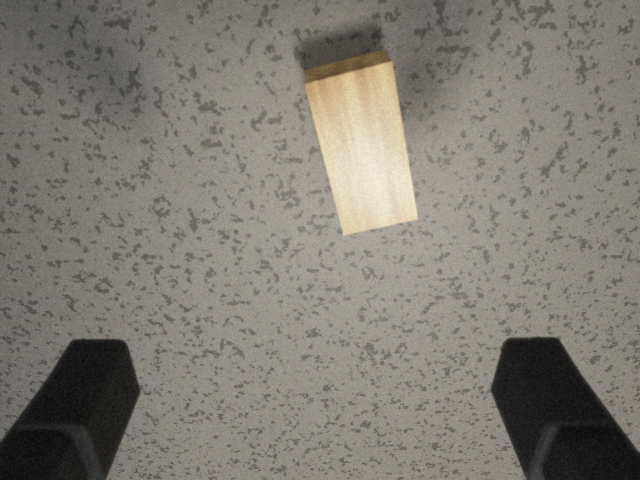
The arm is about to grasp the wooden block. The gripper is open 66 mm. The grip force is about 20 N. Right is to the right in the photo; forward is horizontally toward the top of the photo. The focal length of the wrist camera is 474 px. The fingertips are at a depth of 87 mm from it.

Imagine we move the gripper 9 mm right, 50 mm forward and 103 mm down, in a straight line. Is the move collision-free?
No.

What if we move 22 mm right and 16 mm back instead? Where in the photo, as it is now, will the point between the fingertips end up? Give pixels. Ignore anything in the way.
[427, 423]

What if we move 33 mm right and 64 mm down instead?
[425, 205]

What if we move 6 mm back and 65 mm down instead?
[315, 222]

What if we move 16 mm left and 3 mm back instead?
[229, 377]

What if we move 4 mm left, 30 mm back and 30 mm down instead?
[302, 365]

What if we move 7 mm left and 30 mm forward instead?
[270, 225]
